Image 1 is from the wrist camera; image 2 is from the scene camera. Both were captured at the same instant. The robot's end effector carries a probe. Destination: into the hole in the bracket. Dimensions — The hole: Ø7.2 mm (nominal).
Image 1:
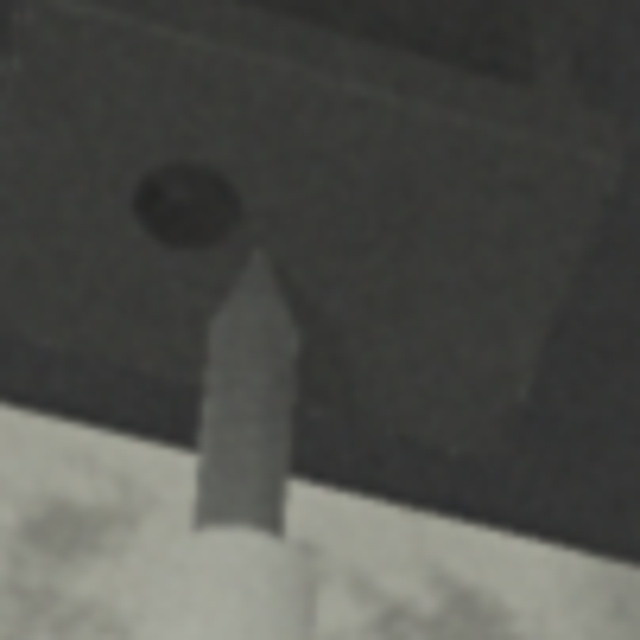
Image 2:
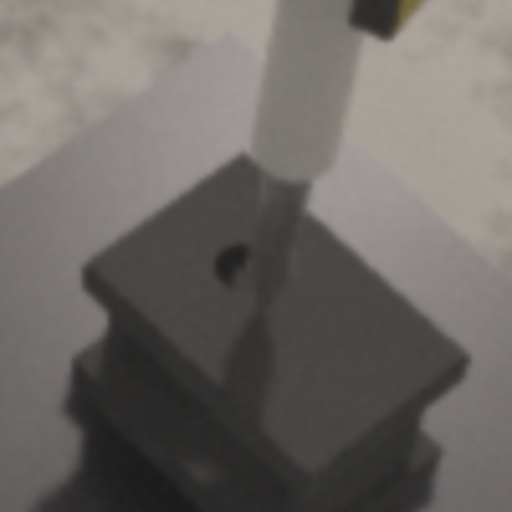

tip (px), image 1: [260, 257]
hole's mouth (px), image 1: [188, 206]
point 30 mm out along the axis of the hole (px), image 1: [155, 501]
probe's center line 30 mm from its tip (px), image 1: [236, 553]
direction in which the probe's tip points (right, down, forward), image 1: [-0.03, -0.71, 0.70]
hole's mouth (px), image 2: [243, 268]
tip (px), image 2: [262, 307]
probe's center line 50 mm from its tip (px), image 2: [312, 56]
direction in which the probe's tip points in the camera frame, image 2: [0.00, 0.59, 0.80]
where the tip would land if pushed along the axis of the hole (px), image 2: [262, 307]
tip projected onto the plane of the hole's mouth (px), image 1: [260, 255]

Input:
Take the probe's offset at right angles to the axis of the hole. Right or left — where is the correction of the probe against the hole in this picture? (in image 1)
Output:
Left

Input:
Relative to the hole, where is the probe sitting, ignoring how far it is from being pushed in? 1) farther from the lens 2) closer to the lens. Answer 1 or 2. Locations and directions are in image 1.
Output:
1
